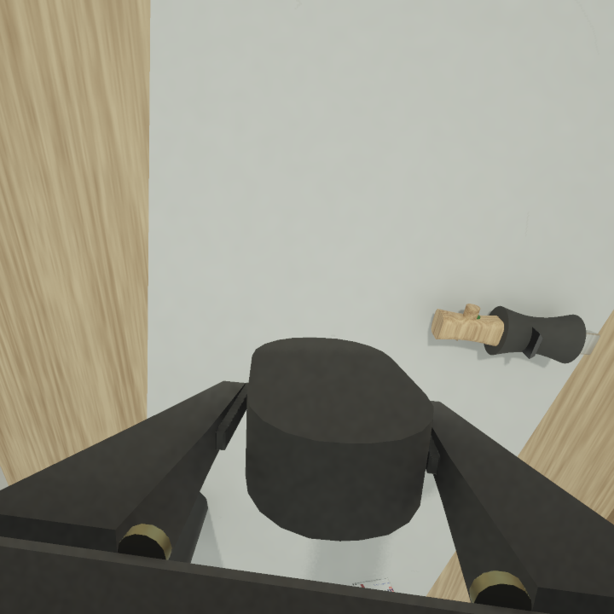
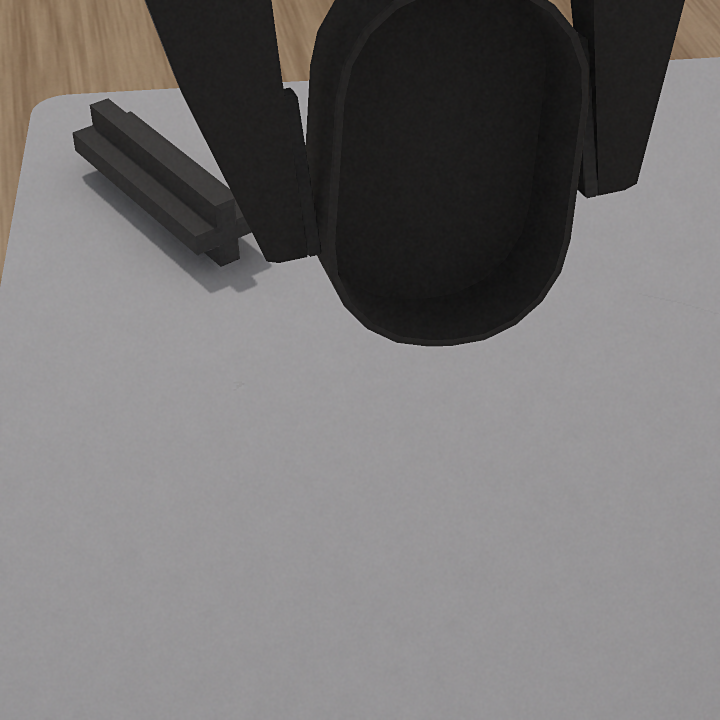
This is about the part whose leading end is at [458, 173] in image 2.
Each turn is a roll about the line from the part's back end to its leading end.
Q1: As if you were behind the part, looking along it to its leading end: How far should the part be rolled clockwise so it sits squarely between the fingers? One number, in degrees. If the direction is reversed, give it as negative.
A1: 12
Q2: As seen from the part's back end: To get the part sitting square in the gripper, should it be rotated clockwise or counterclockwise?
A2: clockwise
